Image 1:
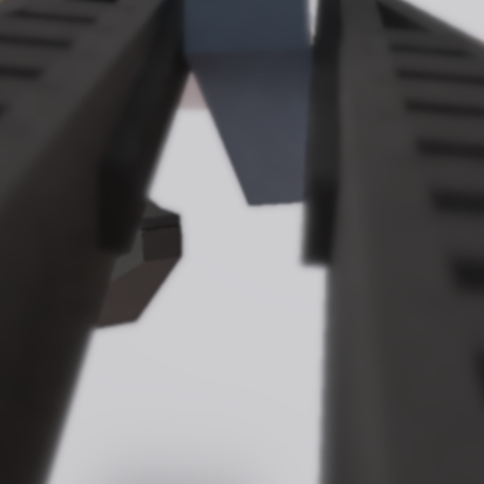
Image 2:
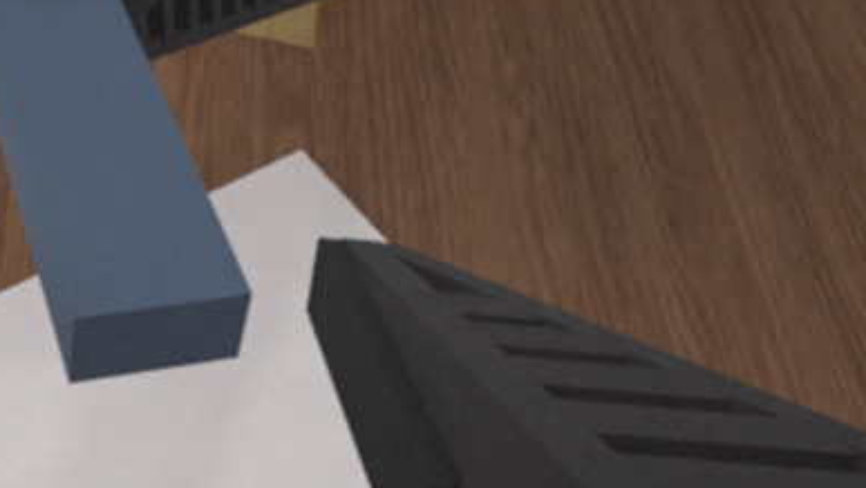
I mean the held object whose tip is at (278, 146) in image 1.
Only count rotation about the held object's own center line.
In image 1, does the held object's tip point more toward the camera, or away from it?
away
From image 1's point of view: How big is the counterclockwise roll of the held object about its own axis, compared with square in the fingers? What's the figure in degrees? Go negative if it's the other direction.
+7.6
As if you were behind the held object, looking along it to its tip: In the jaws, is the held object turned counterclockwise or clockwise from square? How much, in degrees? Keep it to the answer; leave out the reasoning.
counterclockwise, 7.6 degrees
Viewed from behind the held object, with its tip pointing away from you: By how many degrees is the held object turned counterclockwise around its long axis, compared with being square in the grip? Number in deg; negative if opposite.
+7.6
